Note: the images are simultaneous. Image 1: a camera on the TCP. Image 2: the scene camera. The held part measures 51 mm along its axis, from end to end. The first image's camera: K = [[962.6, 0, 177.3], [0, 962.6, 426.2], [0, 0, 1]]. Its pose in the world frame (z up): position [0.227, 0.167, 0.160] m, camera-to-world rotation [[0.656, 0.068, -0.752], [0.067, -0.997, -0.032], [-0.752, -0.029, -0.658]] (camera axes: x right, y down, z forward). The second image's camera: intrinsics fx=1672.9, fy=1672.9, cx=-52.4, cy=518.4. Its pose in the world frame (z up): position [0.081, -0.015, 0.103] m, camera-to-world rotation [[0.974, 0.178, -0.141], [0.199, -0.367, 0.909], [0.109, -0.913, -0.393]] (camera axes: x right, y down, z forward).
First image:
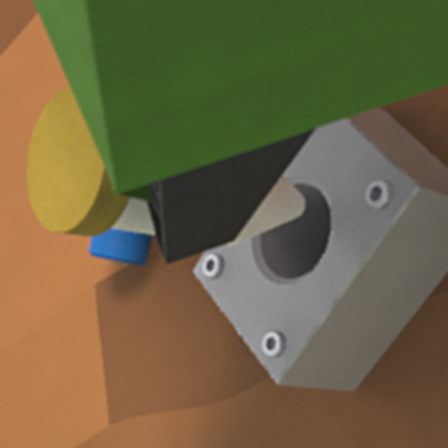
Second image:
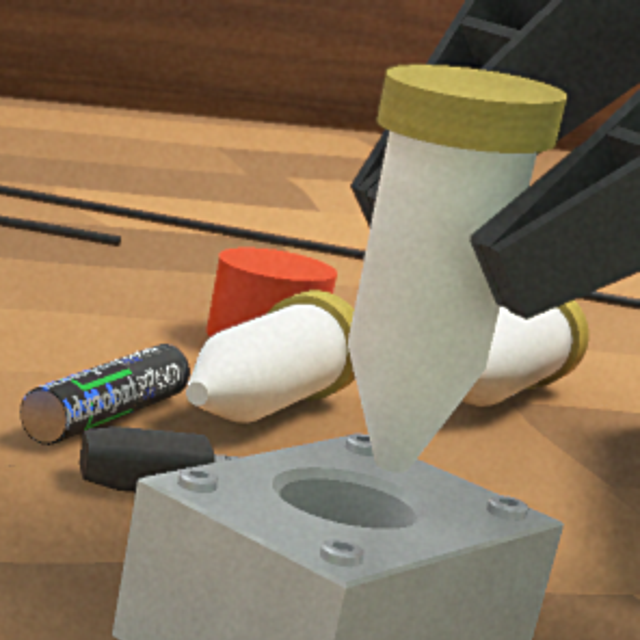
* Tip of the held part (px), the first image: (296, 205)
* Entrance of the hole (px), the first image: (290, 230)
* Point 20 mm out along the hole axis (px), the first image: (214, 211)
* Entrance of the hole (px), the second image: (349, 496)
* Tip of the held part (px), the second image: (392, 465)
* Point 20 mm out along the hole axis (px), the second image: (381, 354)
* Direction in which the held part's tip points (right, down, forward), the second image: [-0.08, 0.90, 0.43]
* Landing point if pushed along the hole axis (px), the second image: (385, 494)
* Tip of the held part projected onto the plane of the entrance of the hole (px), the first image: (311, 209)
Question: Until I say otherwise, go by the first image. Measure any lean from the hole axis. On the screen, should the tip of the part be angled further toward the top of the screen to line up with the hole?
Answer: No
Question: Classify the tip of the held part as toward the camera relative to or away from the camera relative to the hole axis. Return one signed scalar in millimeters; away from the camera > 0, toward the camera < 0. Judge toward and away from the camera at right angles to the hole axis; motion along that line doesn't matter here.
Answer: -3.8
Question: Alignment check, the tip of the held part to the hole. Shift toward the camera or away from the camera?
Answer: Away
